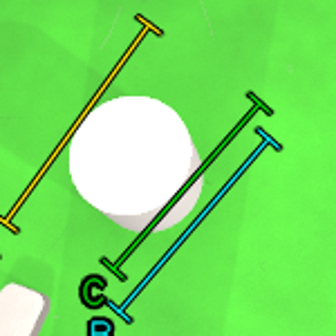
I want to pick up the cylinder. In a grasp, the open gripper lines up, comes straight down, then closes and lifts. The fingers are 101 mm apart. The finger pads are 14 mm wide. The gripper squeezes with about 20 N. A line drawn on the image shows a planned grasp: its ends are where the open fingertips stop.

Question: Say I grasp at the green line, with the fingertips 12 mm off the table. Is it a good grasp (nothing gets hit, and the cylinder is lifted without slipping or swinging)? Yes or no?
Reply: Yes
